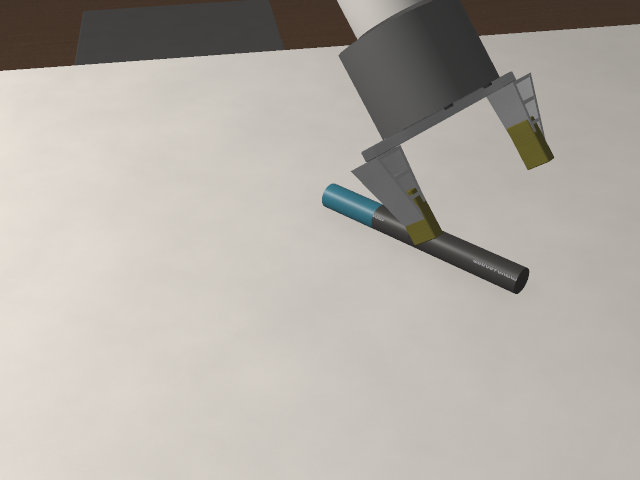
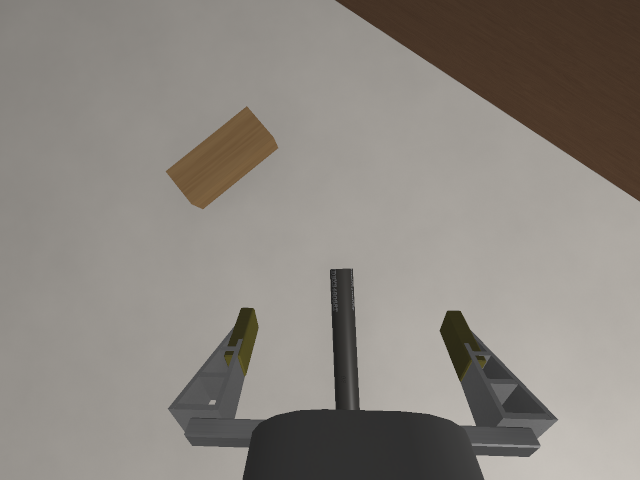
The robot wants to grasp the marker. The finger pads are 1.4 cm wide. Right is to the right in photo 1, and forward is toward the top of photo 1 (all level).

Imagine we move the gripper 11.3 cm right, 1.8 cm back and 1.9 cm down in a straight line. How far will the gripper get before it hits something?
All the way
